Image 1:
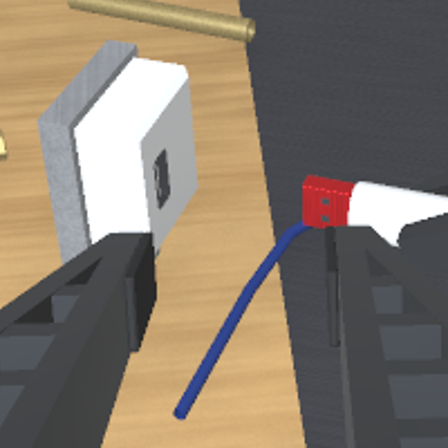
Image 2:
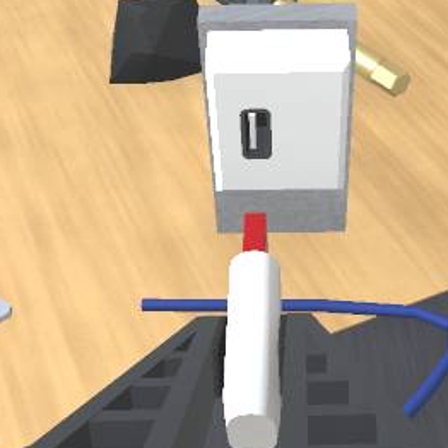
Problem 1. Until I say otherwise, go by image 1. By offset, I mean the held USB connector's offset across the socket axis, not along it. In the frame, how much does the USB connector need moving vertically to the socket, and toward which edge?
1.5 mm, toward the bottom edge

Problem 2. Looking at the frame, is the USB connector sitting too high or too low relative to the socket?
Too high
